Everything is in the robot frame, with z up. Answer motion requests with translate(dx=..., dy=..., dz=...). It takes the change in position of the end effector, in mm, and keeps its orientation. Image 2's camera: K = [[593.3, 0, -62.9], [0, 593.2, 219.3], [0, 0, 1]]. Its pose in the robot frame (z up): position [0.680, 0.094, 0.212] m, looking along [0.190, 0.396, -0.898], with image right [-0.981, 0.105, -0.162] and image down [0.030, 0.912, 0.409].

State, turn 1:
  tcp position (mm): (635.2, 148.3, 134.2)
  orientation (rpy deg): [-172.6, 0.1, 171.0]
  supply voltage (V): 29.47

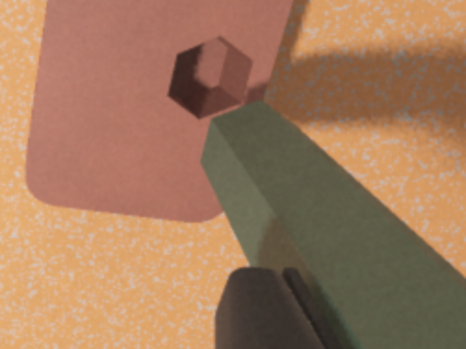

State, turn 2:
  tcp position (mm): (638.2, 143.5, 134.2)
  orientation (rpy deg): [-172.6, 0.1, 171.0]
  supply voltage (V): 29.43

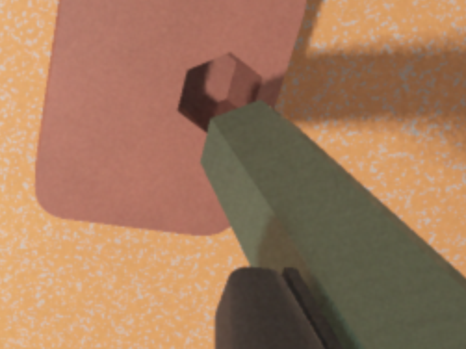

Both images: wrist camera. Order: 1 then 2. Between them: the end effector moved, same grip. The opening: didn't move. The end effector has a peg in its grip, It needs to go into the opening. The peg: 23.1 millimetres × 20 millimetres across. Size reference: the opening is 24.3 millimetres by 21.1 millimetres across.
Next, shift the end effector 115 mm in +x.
translate(dx=115.0, dy=0.0, dz=0.0)
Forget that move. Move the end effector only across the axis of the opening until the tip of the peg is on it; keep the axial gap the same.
translate(dx=-0.5, dy=-5.7, dz=0.0)
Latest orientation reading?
[-172.6, 0.1, 171.0]
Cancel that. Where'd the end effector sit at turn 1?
(635.2, 148.3, 134.2)
